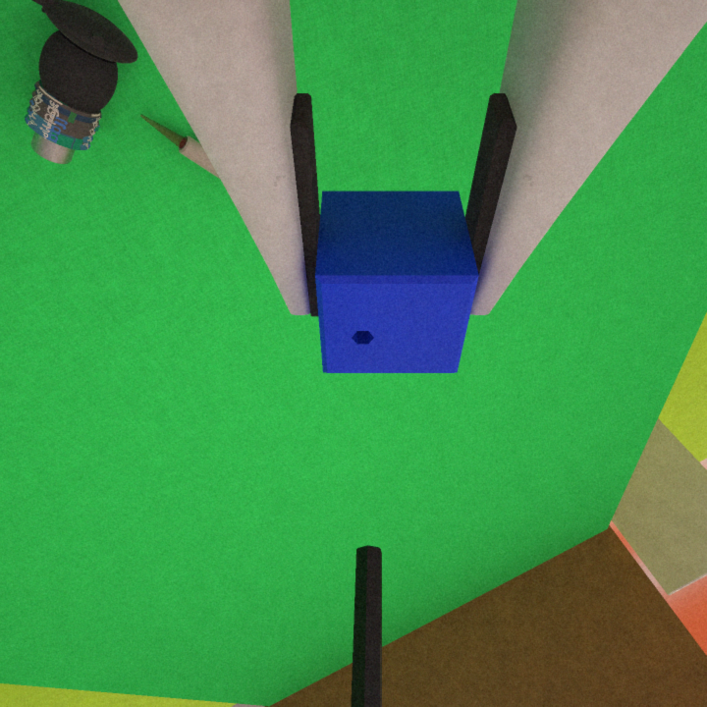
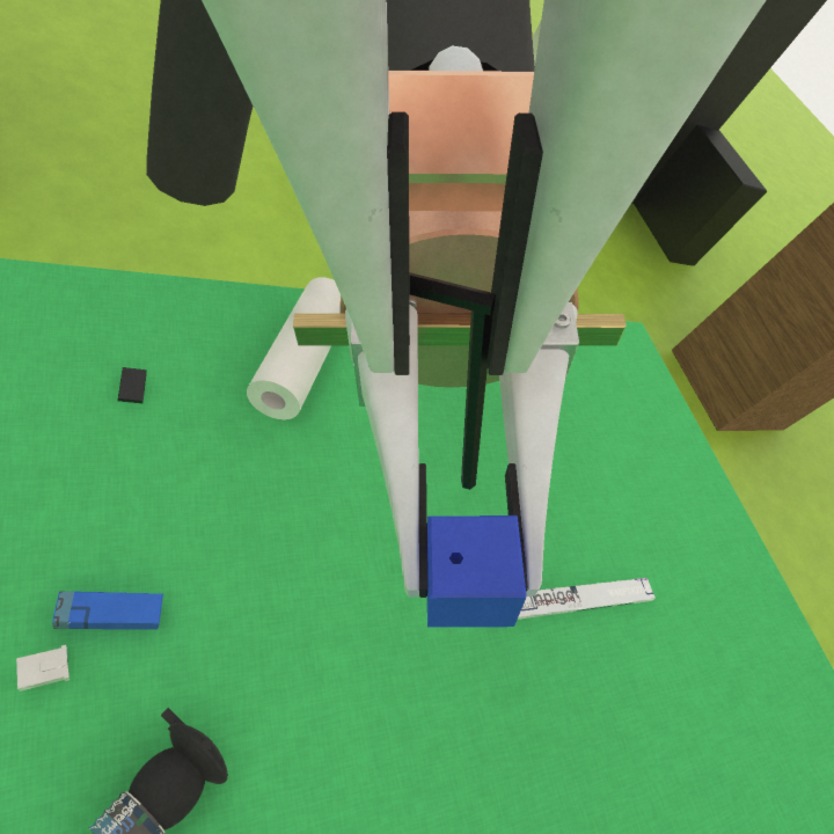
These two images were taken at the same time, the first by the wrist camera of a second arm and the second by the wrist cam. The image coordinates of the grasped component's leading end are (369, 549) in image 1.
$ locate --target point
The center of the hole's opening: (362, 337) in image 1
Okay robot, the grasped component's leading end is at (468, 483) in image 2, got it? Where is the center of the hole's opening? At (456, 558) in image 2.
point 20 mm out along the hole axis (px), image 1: (363, 443)
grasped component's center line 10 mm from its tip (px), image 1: (367, 646)
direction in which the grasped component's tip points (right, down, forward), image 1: [0.03, -0.75, 0.66]
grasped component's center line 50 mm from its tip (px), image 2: (482, 307)
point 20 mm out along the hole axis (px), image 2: (461, 522)
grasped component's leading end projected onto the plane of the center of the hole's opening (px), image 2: (458, 553)
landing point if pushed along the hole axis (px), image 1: (366, 332)
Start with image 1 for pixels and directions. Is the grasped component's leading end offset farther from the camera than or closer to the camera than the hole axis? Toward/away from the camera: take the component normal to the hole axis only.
closer
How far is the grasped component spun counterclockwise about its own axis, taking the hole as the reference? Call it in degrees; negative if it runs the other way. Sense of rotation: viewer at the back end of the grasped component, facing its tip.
-22
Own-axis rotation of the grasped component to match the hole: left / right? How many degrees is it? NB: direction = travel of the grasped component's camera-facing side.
left, 22 degrees
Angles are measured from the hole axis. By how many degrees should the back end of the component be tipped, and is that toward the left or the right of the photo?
2°, toward the right.
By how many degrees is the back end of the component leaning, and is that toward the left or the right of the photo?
2°, toward the left.
